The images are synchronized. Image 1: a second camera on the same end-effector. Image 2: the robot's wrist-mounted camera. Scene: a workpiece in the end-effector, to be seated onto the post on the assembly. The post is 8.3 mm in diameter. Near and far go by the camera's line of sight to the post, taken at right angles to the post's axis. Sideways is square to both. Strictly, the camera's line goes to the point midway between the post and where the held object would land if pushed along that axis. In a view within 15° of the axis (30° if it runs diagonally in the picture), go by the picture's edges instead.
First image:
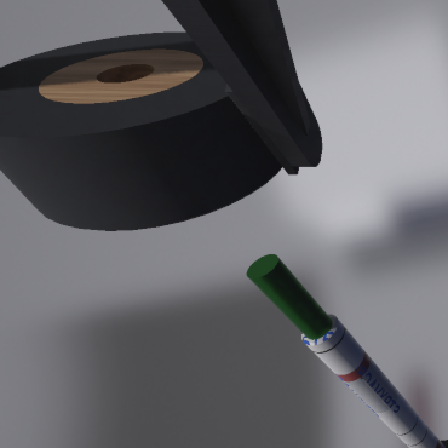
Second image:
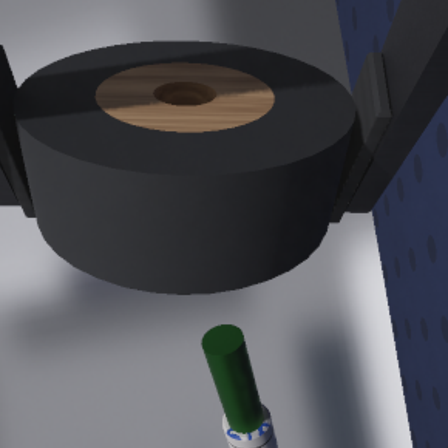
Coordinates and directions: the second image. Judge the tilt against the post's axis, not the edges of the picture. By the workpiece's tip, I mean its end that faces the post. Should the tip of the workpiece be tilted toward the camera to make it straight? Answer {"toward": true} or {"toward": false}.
{"toward": true}
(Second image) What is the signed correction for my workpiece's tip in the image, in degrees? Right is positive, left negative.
15.5°
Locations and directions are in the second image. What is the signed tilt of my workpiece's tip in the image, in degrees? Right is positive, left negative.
-15.5°
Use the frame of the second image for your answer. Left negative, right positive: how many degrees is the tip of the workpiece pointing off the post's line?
-15.5°
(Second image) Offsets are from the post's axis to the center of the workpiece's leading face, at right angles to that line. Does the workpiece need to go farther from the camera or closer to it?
Closer to the camera, by 2 mm.
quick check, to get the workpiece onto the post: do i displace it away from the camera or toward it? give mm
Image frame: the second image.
toward the camera, 2 mm
